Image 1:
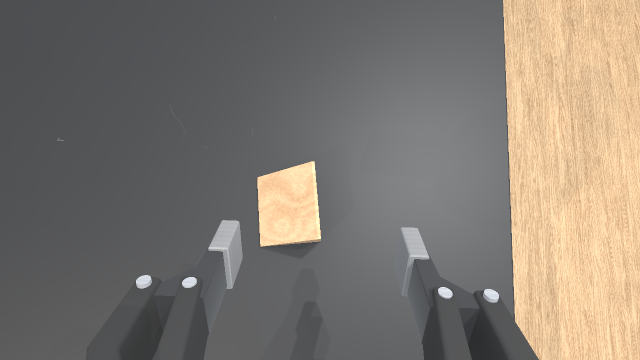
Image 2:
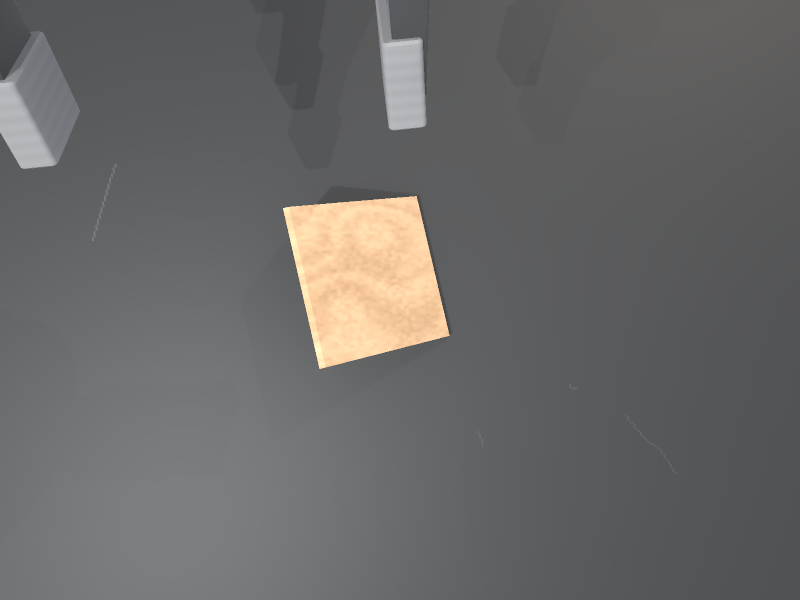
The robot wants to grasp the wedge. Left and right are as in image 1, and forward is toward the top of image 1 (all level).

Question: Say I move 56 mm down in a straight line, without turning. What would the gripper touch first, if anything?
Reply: Nothing
